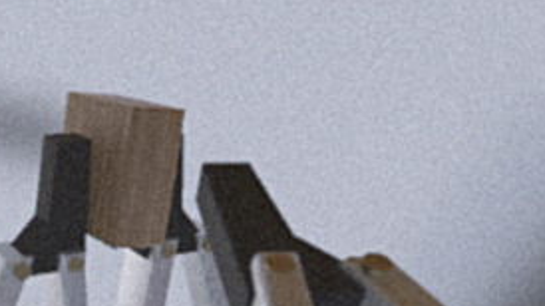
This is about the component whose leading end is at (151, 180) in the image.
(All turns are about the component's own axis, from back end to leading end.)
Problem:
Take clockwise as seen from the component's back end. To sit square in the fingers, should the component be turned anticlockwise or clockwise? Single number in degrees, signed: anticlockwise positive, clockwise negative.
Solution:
-5.3

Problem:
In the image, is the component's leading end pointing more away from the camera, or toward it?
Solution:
Toward

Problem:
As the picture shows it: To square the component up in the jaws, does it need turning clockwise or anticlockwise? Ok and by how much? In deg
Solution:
5.3 deg anticlockwise
